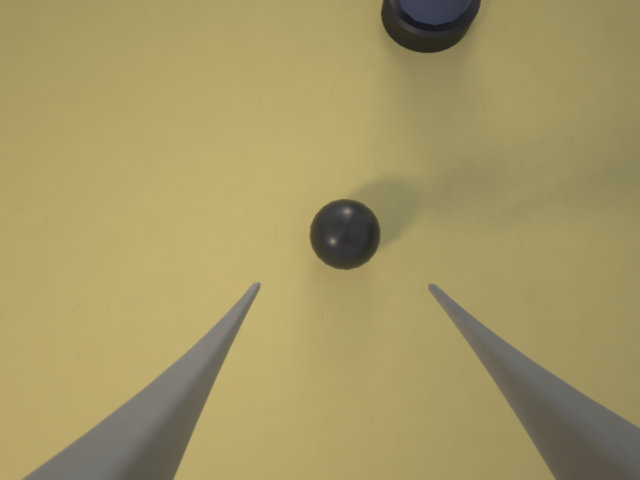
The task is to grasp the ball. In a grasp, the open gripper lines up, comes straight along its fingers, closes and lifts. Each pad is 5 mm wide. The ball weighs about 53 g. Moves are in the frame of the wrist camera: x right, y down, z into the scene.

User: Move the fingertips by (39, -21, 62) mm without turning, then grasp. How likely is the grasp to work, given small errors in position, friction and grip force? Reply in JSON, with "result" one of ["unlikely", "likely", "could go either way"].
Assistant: {"result": "unlikely"}

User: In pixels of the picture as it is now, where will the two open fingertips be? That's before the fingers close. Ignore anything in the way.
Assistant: (323, 247) and (445, 248)

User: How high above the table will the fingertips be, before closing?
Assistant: 12 mm
